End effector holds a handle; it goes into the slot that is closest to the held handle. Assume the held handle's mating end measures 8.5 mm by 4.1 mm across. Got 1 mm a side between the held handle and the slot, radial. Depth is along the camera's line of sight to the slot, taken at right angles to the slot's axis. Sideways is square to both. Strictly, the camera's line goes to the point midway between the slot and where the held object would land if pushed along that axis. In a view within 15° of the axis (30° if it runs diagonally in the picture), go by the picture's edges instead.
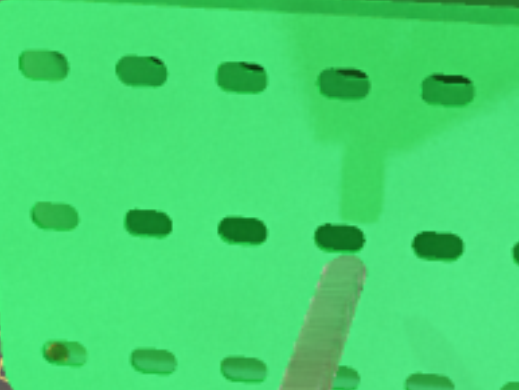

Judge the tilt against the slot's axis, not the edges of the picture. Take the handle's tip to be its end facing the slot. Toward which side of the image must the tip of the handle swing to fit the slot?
Right
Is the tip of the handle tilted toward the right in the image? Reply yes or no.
no
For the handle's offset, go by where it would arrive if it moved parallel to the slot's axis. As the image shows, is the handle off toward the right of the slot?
Yes
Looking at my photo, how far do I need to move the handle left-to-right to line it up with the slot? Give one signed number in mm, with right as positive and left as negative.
-3.6 mm
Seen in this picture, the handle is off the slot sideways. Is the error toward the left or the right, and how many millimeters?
Toward the right, 3.6 mm
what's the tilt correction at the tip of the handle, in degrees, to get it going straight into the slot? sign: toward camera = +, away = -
-7°
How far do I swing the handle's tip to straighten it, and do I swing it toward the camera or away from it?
7°, away from the camera
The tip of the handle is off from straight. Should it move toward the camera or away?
away
